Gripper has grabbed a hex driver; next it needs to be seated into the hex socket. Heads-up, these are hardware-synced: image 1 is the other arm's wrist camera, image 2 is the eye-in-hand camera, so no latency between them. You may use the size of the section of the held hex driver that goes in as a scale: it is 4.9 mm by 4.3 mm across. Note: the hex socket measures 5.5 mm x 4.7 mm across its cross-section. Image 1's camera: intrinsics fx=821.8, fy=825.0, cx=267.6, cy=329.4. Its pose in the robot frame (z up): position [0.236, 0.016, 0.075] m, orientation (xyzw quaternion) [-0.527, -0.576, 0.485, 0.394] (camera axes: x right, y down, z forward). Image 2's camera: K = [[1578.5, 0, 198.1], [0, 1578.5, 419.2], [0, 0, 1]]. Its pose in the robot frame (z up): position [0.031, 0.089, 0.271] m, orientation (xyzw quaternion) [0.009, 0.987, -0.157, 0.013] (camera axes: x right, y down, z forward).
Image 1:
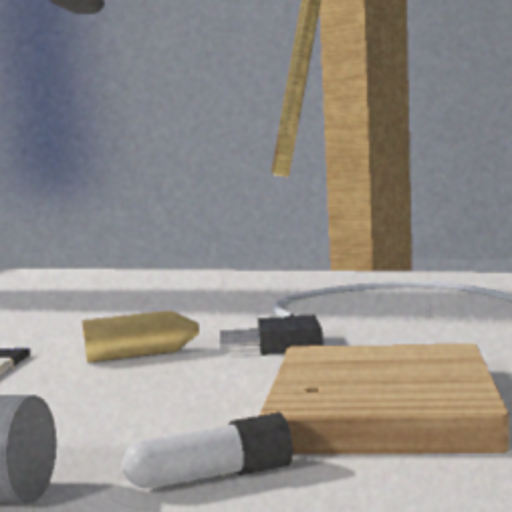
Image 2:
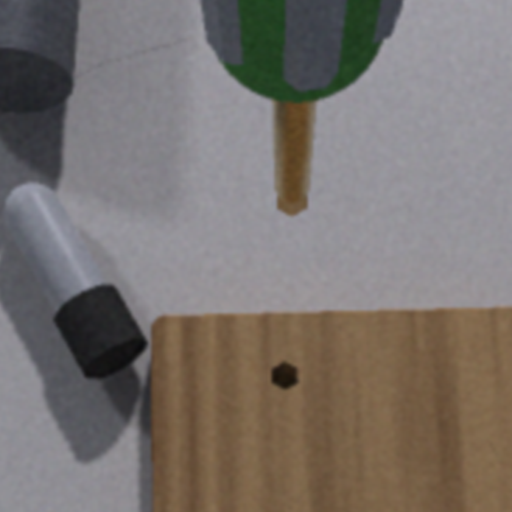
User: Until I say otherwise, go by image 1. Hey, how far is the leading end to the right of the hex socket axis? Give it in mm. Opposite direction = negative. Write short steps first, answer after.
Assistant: Leading end at (279,175), hex socket at (313,389)
Gap along the axis ≈ 57.7 mm
Pushed straight in, it lands at (291,390)
Its miss has a component of 21.6 px left
Scale that way ≈ 3.67 px/mm
Offset = 21.6 / 3.67 = 5.9 mm
Final answer: -5.9
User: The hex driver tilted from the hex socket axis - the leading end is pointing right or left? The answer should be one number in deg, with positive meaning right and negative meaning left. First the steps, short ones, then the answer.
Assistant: Leading end at (279,175)
30 mm back along its center line: (301,54)
If it were straight, that would be at (273,52)
The difference has a component of 28.3 px right
At about 4.02 px/mm, that's 28.3 / 4.02 = 7.0 mm
Its tail end leans asin(7.0 / 30) = 13° that way, so its leading end points left
Final answer: -13
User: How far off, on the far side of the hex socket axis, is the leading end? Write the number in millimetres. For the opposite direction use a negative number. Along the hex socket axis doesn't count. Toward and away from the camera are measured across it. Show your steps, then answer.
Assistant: Image 1: leading end at (279,175), hex socket at (313,389)
Image 2: leading end at (291,200), hex socket at (285,375)
Let g be the gap along the axis, d the offset away from image 1's camera, and s the offset to the right in image 1
s ≈ -5.9 mm
In image 1 it looks 55.3 mm out along the axis: 0.96 g + 0.29 d = 55.3
In image 2 it looks -0.7 mm across the axis (right is positive): 0.98 d + 0.2 s = -0.7
Solving: g = 57.5 mm, d = 0.5 mm
Final answer: 0.5
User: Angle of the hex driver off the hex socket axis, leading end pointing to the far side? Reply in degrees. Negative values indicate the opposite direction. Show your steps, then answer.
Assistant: If it were straight, the hex driver would be seen about 88° from end-on
It's seen about 85° from end-on
Its tail end leans 88 - 85 = 3° to the near side, so its leading end points to the far side
Final answer: 3
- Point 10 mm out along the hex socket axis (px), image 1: (311,354)
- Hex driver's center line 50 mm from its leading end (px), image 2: (294,105)
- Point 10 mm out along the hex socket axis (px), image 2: (286,356)
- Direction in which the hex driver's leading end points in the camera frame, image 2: [0.05, 0.07, 1.00]
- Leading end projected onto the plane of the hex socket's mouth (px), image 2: (282,344)
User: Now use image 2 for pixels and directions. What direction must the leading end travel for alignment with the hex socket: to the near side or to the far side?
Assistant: Near side
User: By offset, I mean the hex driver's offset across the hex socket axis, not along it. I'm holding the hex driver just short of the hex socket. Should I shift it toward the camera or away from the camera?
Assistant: I should shift it toward the camera.
